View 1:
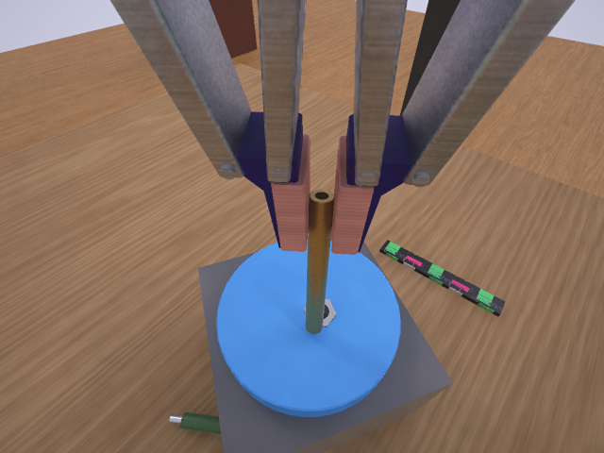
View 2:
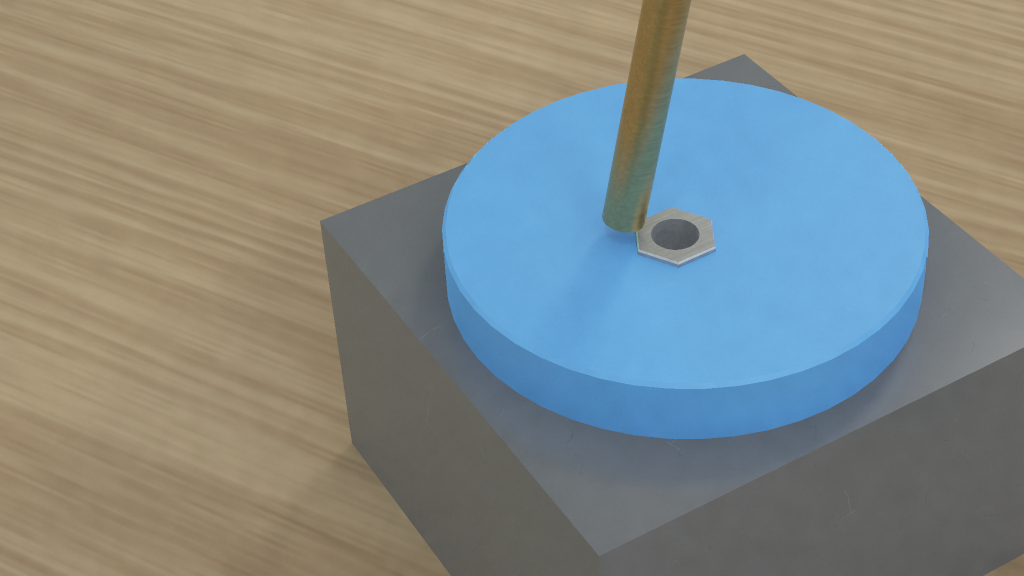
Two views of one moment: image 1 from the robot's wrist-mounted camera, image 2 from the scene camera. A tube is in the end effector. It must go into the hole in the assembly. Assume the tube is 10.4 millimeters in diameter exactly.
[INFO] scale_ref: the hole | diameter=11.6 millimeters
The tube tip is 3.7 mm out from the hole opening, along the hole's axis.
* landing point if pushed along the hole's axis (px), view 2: (623, 230)
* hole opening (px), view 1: (320, 311)
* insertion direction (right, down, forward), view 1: [0.01, 0.67, 0.75]
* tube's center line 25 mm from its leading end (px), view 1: (315, 300)
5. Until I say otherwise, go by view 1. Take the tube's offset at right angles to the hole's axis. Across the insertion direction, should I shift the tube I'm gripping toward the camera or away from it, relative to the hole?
I should shift it away from the camera.
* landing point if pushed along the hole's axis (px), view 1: (313, 328)
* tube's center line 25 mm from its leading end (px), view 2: (640, 134)
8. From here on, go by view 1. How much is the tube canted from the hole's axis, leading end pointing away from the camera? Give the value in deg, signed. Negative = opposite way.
-9
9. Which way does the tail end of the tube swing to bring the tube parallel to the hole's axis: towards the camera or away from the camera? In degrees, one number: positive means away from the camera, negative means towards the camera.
-9
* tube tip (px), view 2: (623, 218)
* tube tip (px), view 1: (313, 326)
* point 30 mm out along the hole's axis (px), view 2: (676, 132)
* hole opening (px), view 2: (675, 234)
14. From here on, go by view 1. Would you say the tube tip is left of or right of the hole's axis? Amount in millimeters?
3 mm left
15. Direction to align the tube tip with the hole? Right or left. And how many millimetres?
3 mm right
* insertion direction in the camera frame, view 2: [0.04, 0.75, 0.66]
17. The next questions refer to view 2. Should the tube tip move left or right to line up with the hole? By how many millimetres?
12 mm right
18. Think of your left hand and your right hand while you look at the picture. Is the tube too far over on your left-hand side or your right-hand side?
It's too far over on the left-hand side.
